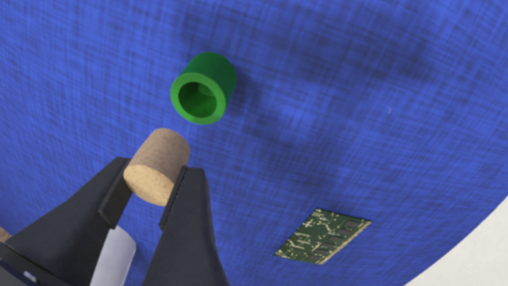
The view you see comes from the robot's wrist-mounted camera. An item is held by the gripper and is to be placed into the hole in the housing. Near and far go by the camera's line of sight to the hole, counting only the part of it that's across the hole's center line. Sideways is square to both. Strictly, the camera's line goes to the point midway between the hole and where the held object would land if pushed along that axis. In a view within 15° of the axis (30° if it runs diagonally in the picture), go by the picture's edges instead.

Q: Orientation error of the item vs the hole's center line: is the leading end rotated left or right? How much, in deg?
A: left, 2 deg
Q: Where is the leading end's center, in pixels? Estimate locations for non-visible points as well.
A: (169, 145)
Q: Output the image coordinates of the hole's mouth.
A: (197, 100)
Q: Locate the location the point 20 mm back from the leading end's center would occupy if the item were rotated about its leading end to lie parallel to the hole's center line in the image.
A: (151, 181)
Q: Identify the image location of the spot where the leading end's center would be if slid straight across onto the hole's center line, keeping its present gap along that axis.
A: (171, 145)
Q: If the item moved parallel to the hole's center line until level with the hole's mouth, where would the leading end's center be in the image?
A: (195, 100)
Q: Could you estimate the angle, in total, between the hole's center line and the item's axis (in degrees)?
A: 2 deg
